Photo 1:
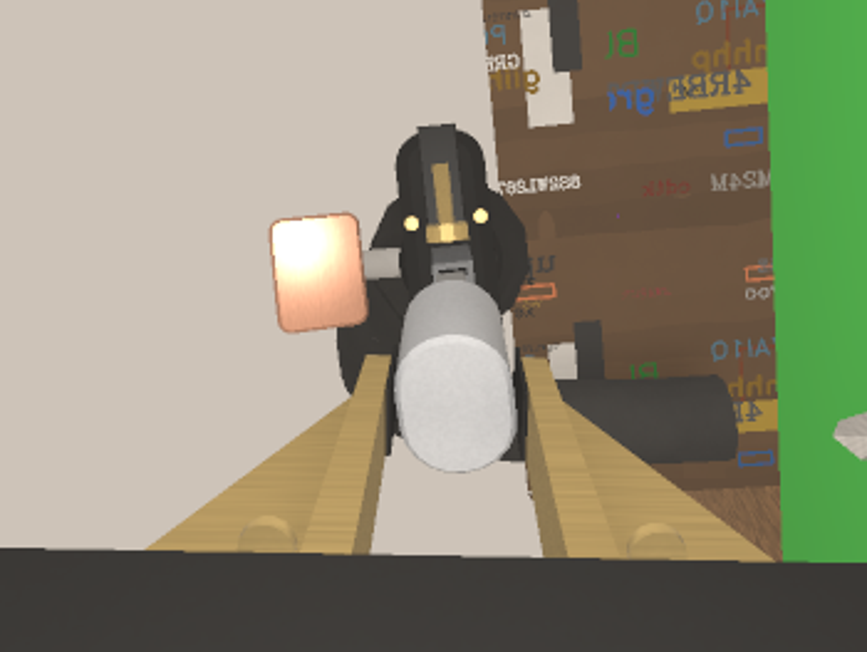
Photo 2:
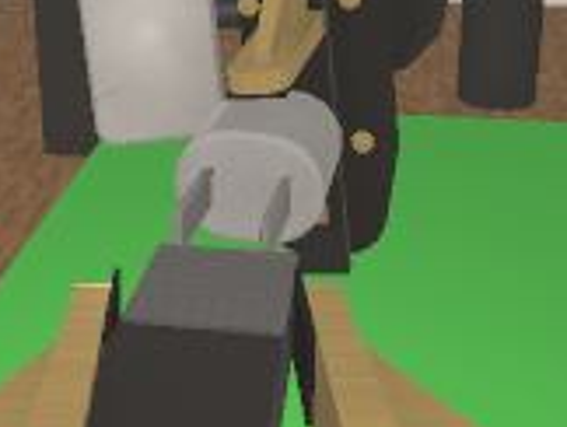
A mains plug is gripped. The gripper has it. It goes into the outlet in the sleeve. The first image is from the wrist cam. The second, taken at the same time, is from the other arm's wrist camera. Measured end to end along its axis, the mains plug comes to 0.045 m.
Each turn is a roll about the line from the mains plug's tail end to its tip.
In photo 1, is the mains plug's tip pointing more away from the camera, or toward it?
Away
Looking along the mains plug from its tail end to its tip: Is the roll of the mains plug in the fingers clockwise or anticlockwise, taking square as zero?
Anticlockwise
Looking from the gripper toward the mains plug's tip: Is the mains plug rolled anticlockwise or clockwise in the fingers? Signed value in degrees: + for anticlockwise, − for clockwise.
8
